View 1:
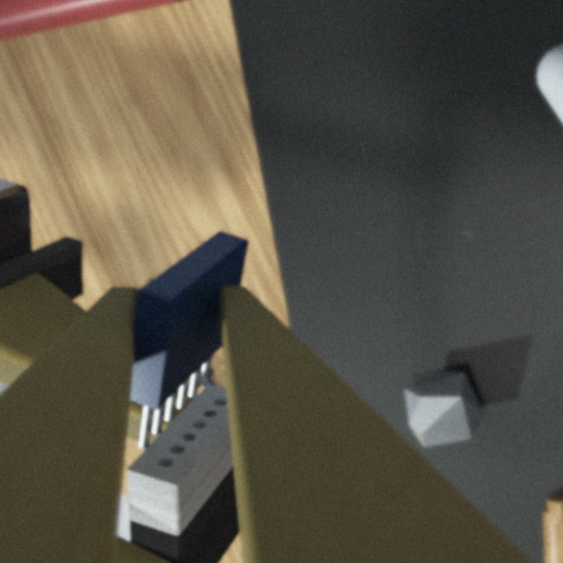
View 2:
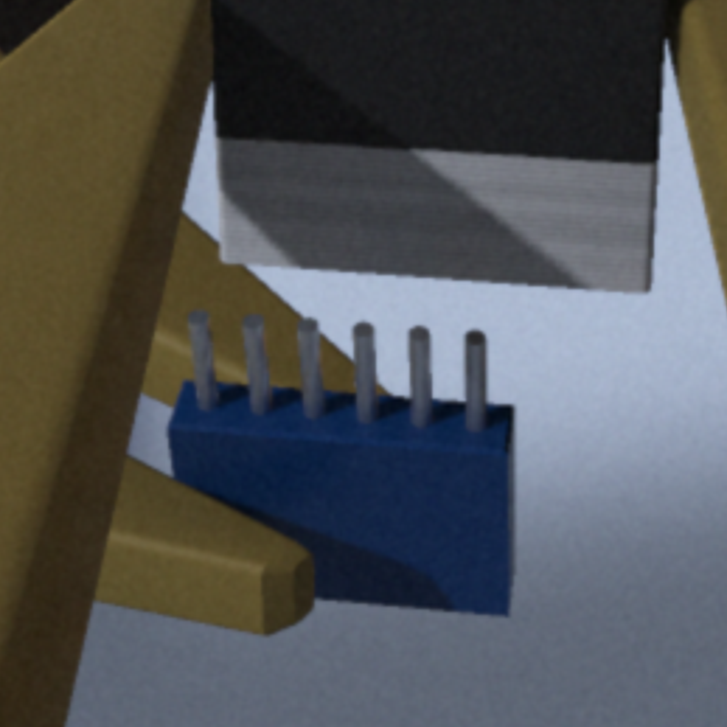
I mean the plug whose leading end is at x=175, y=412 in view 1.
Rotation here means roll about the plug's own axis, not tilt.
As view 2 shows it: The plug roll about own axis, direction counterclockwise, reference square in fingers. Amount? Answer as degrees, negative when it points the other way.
27
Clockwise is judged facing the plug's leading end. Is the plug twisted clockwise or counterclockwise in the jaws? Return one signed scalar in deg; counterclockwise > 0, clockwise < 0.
27
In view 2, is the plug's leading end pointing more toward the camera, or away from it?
toward
